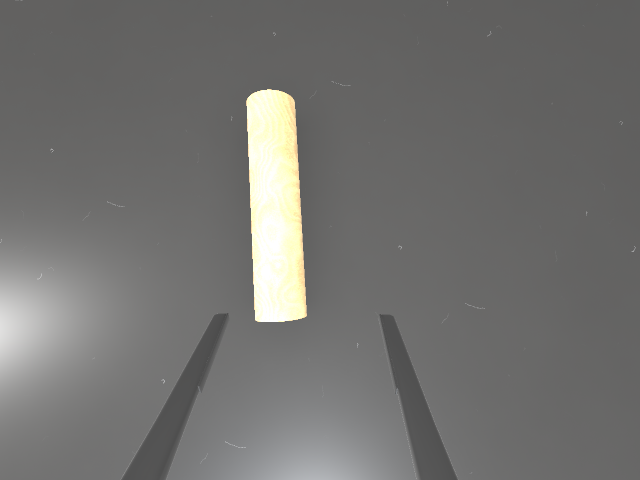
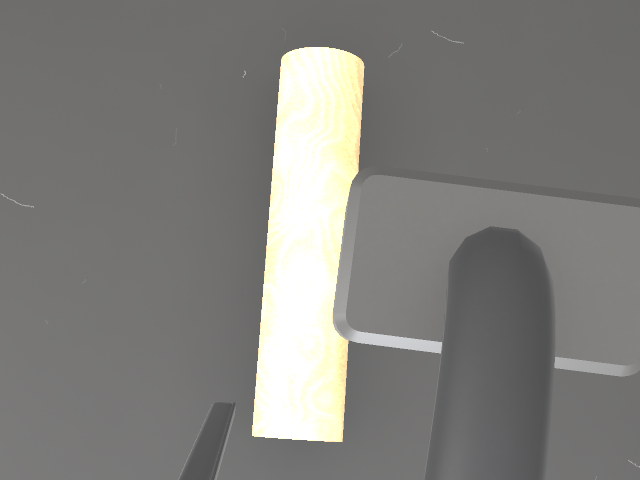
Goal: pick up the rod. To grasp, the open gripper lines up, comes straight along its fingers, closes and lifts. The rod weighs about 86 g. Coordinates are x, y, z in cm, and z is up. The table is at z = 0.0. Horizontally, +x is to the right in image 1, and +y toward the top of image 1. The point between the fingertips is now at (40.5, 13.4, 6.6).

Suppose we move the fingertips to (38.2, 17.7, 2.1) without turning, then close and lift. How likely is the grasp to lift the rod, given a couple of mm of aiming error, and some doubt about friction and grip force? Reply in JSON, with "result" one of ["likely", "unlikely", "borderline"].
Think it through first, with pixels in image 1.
Open fingertips: (217, 241) and (331, 242)
Their height above the table: 2.1 cm
Way in: clear.
The fingers overlap it by 1.8 cm from their tips.
Width at the pads: 3.3 cm
Once gripped, the pads press on it about 10° from head-on.
Weight: about 86 g
Center of mass: (276, 206)
The pads can hold that.
Answer: {"result": "likely"}
